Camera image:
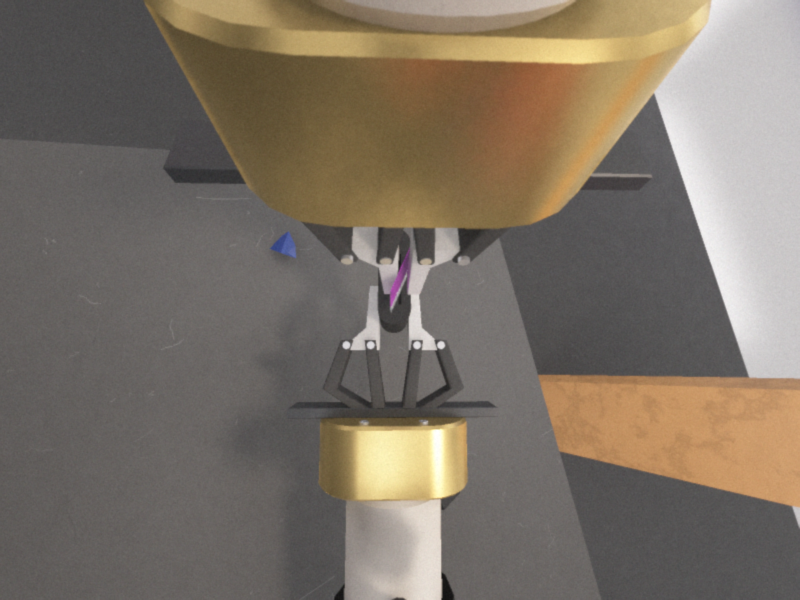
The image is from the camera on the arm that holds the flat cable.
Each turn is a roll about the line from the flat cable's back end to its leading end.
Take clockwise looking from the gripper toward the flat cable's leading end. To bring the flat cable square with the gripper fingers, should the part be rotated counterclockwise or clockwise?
counterclockwise
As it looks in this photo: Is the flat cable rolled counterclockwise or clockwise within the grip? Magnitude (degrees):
clockwise, 23 degrees
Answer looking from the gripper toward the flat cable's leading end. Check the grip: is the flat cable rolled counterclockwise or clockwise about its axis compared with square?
clockwise
